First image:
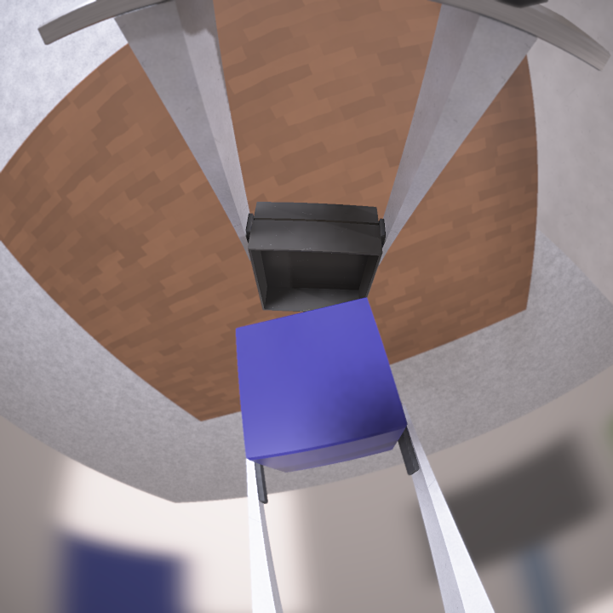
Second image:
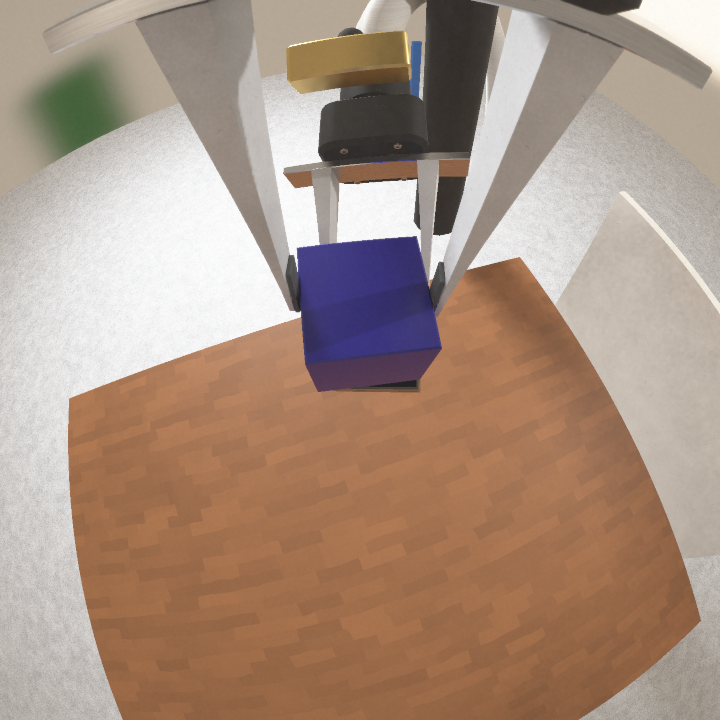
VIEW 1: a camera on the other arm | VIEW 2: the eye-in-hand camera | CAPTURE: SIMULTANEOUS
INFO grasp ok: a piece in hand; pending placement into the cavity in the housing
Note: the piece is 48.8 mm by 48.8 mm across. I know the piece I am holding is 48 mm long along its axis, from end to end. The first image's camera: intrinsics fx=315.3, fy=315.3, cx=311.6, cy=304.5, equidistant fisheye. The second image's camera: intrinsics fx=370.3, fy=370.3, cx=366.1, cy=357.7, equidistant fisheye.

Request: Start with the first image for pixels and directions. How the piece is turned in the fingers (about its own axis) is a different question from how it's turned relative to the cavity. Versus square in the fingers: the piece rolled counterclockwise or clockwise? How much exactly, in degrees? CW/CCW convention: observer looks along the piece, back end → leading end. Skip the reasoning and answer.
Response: 9.7° counterclockwise
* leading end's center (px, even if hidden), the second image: (362, 337)
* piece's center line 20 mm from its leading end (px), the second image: (363, 322)
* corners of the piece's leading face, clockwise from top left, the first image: (238, 327), (364, 297), (365, 353), (271, 375)
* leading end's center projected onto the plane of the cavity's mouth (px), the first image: (312, 289)
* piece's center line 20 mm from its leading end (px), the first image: (319, 386)
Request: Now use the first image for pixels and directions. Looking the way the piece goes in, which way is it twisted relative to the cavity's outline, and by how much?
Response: Counterclockwise, 9.7°
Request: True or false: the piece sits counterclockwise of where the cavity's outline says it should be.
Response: True.
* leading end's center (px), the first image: (310, 343)
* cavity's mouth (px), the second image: (371, 342)
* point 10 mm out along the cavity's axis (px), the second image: (368, 338)
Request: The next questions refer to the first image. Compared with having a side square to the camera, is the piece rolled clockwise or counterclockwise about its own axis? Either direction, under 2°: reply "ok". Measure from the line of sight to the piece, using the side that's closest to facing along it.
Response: counterclockwise
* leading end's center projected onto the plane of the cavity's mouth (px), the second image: (371, 347)
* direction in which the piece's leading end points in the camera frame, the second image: [-0.03, 0.29, 0.96]
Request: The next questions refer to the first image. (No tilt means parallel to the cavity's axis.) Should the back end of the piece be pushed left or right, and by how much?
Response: Left, 11.8°
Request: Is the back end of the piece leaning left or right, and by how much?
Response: Right, 11.8°
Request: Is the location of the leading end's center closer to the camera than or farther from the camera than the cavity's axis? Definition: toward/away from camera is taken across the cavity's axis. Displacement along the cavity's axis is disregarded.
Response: farther
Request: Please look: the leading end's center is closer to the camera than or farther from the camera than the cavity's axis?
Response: farther
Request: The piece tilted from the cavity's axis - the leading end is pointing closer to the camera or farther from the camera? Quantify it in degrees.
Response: 8.1° farther
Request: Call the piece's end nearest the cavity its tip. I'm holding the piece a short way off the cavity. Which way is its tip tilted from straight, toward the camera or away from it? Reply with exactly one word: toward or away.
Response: away
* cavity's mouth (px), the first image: (313, 286)
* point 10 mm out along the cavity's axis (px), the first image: (312, 305)
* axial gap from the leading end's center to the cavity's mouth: 26.1 mm
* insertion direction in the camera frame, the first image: [0.03, -0.88, 0.47]
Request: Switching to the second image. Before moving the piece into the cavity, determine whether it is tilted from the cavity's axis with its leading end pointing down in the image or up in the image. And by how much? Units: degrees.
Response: 7.7° down
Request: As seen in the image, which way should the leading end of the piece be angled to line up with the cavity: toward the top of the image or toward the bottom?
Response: top
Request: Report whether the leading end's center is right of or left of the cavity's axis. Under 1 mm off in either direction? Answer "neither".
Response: neither
